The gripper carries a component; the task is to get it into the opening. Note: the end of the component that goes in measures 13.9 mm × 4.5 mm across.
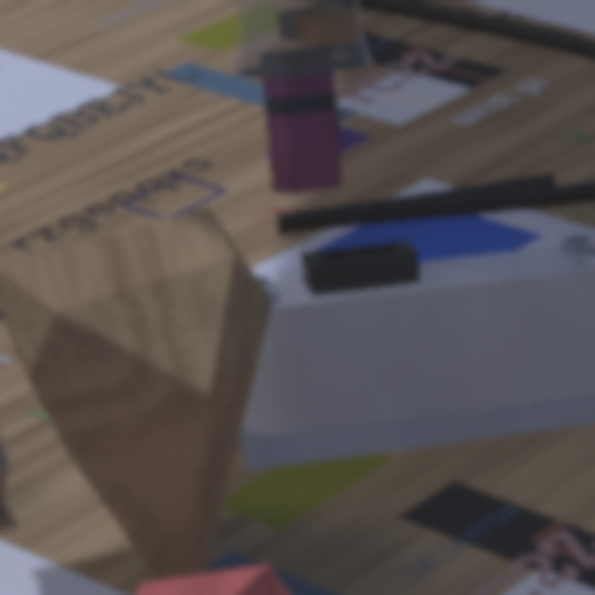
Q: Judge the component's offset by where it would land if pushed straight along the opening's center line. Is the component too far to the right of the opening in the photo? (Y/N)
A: N

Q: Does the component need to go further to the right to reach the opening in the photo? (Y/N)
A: Y
